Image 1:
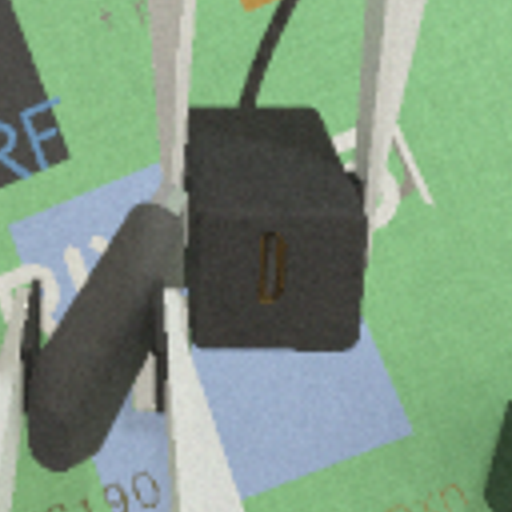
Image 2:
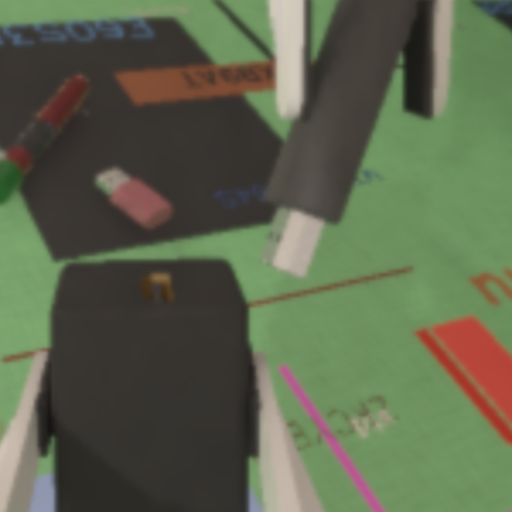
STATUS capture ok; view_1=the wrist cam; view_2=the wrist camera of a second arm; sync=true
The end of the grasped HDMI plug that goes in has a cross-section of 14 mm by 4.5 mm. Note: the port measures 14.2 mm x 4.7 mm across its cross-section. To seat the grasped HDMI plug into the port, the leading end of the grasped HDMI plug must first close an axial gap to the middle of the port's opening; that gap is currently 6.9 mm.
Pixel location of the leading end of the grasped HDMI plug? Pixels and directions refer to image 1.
[176, 215]
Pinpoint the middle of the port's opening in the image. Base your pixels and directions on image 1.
[272, 268]
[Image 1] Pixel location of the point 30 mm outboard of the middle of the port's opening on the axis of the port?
[298, 370]
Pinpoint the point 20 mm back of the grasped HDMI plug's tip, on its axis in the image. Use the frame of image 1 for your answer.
[131, 293]
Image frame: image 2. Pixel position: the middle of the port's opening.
[156, 287]
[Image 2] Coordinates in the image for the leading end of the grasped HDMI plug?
[278, 268]
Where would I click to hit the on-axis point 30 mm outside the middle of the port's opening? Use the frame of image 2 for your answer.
[154, 107]
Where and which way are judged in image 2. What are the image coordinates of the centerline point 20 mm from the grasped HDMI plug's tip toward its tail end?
[324, 144]
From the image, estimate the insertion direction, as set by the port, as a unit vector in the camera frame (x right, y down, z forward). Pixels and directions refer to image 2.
[0.01, 0.99, 0.11]
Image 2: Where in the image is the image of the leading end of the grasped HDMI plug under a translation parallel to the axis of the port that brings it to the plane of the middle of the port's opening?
[278, 313]
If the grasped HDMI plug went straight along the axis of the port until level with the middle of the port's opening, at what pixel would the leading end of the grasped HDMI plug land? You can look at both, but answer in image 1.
[174, 197]
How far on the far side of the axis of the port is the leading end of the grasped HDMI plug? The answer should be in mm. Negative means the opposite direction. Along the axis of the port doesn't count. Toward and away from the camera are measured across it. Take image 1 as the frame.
-17.1
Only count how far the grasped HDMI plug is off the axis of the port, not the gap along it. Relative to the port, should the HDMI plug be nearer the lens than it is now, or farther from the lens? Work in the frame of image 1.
Farther
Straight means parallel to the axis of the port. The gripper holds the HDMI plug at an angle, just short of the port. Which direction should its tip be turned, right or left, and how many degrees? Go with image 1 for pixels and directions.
Left, 24 degrees
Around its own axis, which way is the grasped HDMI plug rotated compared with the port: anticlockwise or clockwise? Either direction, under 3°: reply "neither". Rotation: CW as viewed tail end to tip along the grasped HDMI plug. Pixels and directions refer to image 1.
neither
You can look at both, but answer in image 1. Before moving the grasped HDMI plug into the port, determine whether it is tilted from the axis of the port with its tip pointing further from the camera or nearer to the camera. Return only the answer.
Nearer
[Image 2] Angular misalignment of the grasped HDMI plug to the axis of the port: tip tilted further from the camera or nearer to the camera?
Nearer
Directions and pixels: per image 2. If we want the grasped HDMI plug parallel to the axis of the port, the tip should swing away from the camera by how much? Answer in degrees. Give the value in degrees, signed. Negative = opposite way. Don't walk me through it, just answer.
14
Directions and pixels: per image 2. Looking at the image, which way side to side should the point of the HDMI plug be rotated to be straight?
Right
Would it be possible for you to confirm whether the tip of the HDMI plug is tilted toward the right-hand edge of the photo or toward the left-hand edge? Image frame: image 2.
It is tilted toward the left-hand edge.
